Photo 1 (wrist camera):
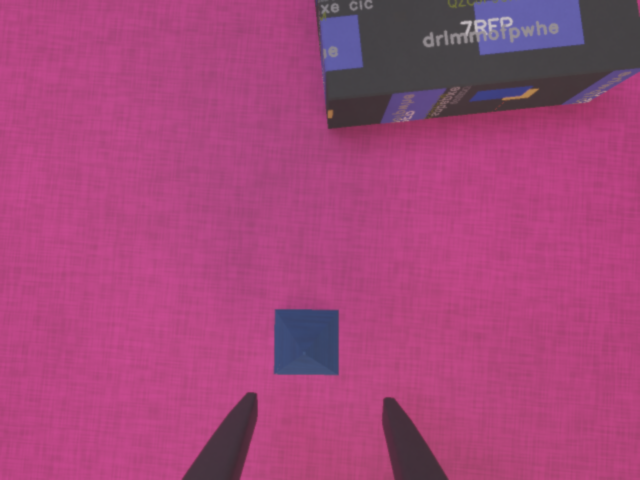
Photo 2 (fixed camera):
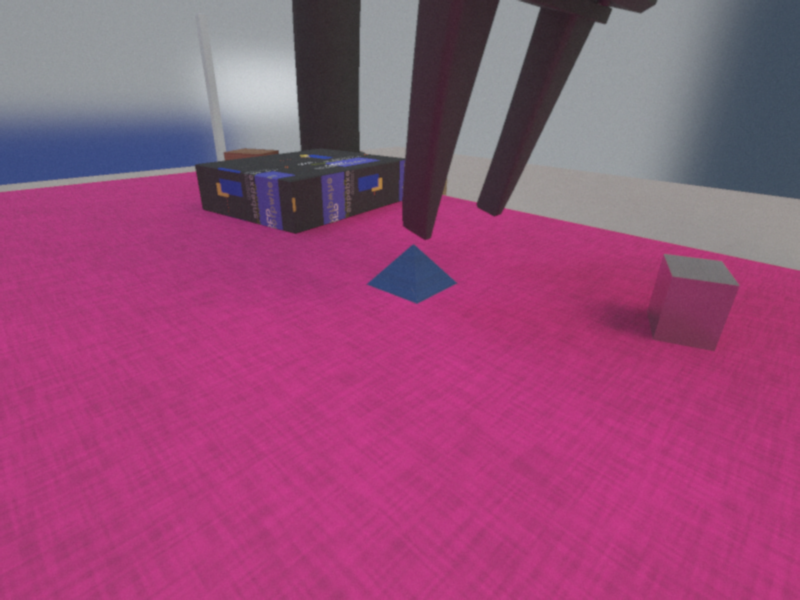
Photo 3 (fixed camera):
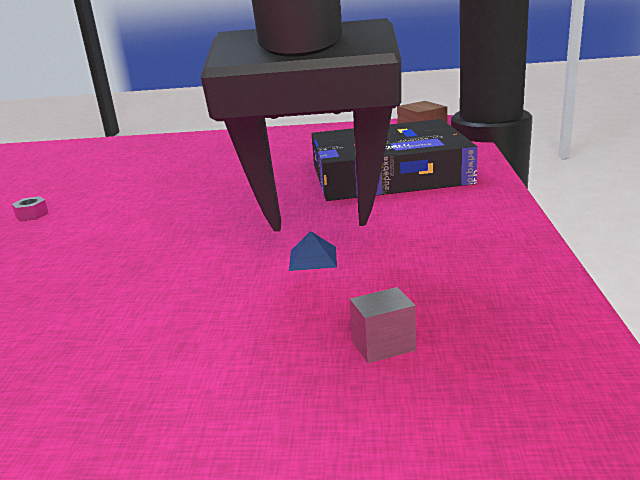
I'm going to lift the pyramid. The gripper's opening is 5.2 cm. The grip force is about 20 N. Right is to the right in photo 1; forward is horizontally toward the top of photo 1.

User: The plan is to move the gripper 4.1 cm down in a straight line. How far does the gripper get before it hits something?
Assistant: About 3.3 cm
